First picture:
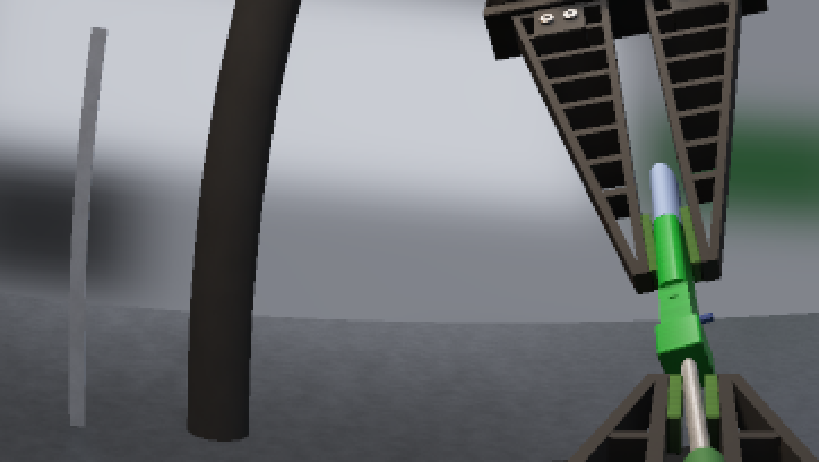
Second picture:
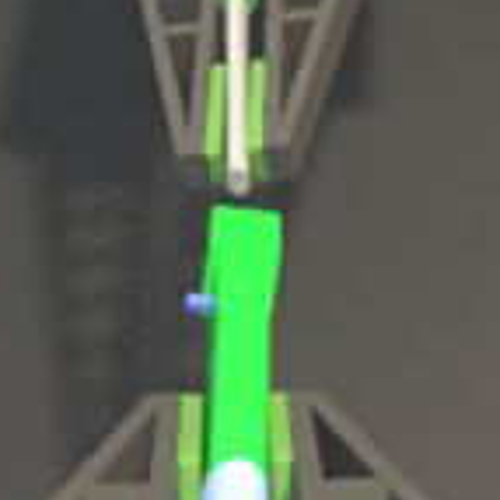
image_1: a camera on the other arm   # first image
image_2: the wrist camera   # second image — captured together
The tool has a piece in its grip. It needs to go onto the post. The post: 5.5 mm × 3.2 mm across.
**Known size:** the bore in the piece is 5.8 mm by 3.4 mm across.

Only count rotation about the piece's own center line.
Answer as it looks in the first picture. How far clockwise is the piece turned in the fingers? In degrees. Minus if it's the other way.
-8
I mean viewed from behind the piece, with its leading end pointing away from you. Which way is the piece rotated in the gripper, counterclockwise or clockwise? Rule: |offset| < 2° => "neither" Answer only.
Clockwise
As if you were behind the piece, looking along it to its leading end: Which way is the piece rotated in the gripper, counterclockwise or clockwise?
Clockwise
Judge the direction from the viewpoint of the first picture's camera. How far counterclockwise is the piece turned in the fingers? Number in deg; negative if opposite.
8
